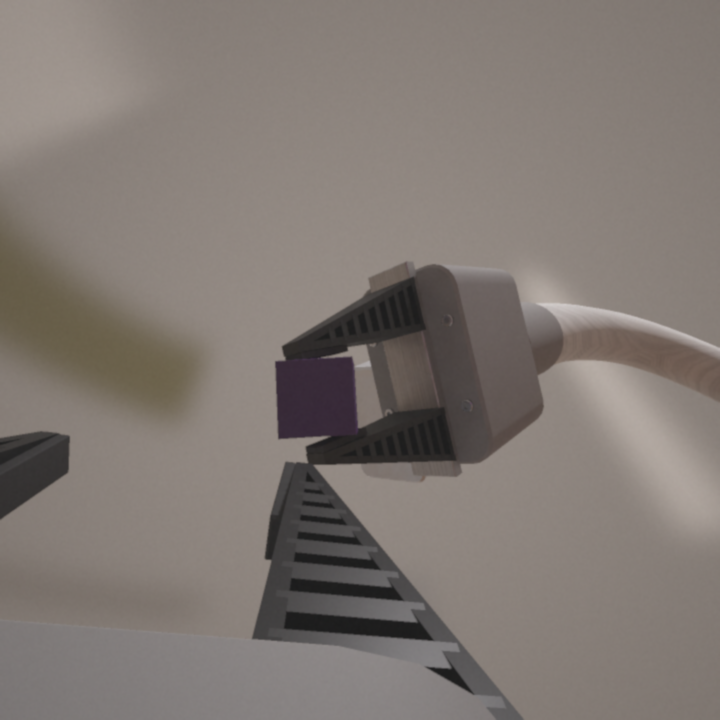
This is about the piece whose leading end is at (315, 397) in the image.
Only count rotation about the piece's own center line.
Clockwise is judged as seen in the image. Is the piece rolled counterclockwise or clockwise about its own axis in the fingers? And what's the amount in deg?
Clockwise, 9.4 deg
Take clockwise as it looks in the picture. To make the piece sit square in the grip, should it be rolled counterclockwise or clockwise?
Counterclockwise
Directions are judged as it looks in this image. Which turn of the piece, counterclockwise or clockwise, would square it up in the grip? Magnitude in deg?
Counterclockwise, 9.4 deg
